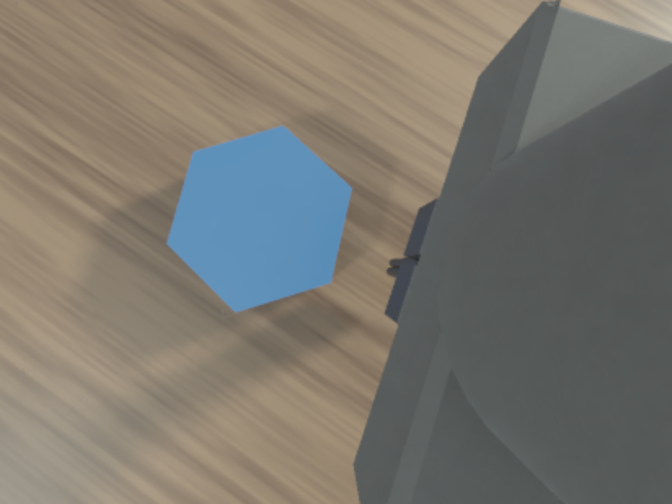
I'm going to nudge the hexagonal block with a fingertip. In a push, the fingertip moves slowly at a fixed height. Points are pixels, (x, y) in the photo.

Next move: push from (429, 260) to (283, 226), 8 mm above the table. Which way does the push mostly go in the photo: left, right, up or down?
left

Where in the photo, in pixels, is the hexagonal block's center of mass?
(264, 219)

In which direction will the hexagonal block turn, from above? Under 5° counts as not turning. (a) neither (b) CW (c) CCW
a
